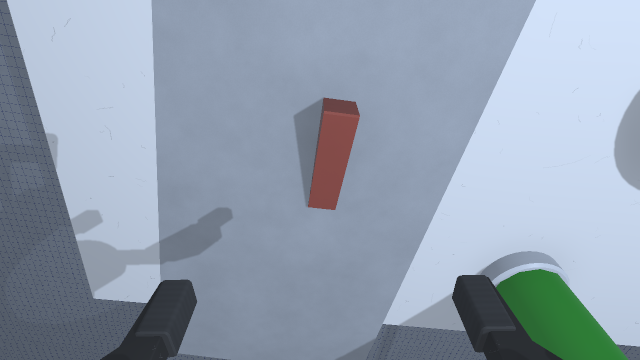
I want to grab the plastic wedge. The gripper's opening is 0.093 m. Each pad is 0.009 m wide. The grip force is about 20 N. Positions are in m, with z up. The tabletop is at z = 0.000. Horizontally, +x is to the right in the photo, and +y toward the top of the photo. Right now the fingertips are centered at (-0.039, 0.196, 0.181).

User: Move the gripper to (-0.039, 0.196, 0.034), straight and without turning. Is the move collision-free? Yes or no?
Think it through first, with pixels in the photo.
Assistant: Path of the gripper's tip: (324, 289) to (321, 133)
Height above the table: 0.181 m to 0.034 m
Nothing is in the way.
Answer: Yes

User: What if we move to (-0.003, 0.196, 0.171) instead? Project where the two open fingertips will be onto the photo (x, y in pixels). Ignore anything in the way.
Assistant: (297, 272) and (540, 268)

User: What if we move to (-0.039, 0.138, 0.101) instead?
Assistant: (250, 257) and (393, 254)

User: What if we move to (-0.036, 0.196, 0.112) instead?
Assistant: (242, 190) and (415, 187)

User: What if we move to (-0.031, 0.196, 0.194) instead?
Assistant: (207, 323) and (494, 319)

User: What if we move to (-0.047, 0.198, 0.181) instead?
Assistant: (171, 286) and (432, 282)

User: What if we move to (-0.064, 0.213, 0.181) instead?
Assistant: (110, 255) and (388, 250)

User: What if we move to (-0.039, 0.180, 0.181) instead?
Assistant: (202, 319) and (445, 316)
